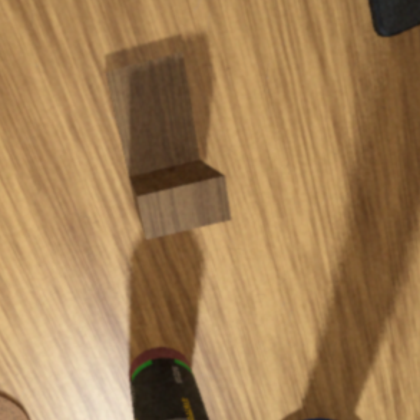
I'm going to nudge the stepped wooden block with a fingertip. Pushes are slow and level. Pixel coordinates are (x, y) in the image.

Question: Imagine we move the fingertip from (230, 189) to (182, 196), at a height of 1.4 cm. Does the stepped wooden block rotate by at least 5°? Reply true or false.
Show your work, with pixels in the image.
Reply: In the image, it goes mostly left.
The center of mass is at (168, 172). Projected to the push's height, it's at (165, 169).
The push's line passes below the center of mass.
Pushing left, below the center of mass, turns it clockwise.
Answer: true
